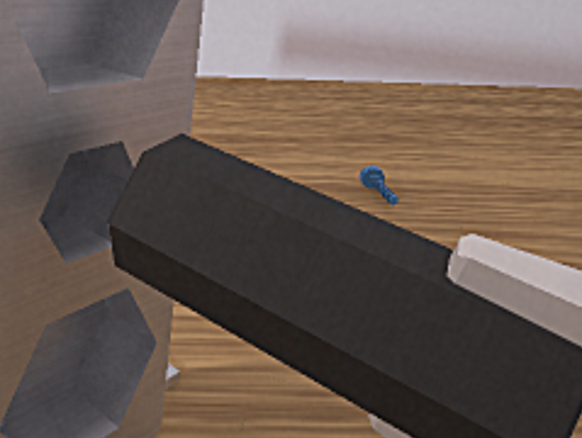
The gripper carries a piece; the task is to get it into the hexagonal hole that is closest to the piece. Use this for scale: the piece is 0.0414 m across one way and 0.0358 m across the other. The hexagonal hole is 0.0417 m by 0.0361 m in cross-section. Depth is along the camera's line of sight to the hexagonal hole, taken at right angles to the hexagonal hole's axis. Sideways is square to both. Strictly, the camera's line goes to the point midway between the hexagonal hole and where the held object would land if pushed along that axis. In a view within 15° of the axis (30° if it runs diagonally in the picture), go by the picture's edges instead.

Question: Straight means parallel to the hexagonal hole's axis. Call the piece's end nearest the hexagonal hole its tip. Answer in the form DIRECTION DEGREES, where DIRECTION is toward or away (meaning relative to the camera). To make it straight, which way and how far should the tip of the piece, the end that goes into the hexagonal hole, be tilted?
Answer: away 19
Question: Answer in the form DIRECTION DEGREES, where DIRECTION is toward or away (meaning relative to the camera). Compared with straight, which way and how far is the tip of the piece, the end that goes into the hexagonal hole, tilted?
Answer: toward 19
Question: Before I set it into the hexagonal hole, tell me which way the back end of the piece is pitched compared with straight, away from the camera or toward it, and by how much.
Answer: Away from the camera by 19°
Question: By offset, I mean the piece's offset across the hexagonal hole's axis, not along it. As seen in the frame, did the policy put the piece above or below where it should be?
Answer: Above
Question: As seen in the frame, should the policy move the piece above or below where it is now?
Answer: Below
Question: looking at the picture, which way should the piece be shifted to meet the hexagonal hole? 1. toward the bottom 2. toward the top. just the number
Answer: 1
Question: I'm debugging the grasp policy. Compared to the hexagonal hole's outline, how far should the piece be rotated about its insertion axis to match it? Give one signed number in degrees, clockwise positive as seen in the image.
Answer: -2°
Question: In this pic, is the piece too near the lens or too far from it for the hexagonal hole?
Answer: Too near
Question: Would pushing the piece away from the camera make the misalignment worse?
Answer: No
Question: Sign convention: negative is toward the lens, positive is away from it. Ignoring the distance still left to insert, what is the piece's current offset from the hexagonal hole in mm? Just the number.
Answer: -4.8
